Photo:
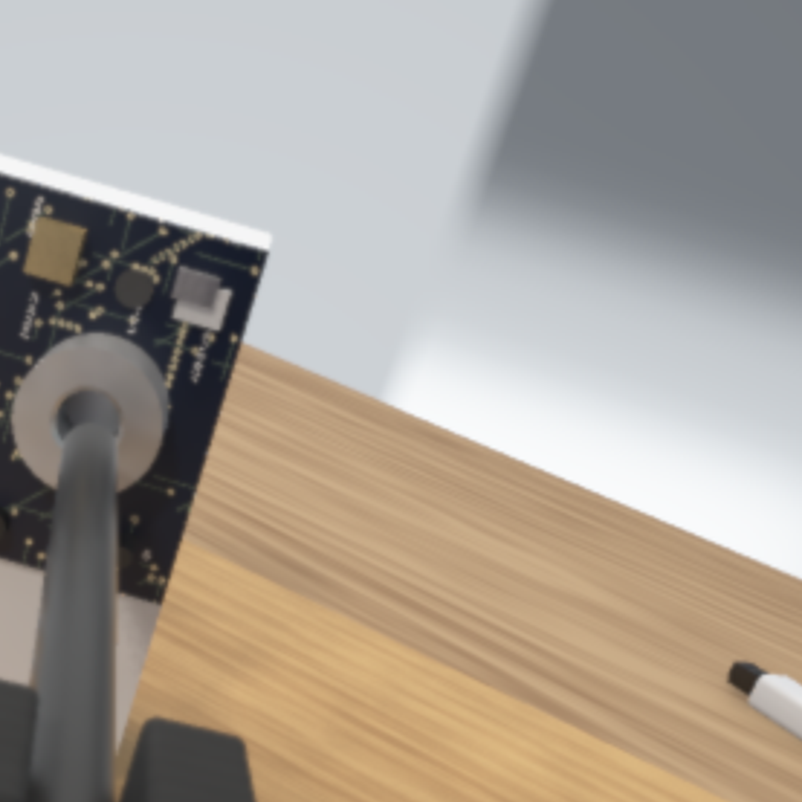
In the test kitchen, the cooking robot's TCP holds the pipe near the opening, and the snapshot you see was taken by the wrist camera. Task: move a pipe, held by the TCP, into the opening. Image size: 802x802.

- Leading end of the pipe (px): (89, 449)
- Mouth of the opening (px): (87, 423)
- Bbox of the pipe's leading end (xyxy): [62, 423, 116, 475]
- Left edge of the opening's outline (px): (55, 422)
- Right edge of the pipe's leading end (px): (116, 449)
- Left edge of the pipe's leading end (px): (62, 449)
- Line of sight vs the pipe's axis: 16 degrees
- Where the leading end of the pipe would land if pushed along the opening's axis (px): (99, 429)
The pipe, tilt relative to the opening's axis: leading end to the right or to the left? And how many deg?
Left, 6 degrees
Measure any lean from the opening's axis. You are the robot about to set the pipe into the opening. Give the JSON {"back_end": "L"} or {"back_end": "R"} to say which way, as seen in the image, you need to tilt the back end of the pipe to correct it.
{"back_end": "L"}
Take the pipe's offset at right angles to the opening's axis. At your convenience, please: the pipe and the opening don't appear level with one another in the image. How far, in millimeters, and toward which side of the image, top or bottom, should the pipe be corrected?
Toward the top, 1.0 mm
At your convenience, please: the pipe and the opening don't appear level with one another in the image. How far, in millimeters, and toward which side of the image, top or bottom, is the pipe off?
Toward the bottom, 1.0 mm
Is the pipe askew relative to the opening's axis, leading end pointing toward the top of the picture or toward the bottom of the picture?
Up
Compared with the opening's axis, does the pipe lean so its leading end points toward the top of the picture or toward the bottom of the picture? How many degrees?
Up, 2 degrees
